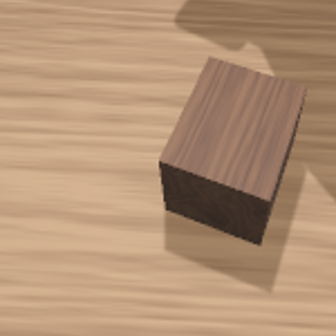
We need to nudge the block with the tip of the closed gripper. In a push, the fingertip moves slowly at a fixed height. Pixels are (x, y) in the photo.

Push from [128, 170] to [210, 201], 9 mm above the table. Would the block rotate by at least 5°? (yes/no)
yes
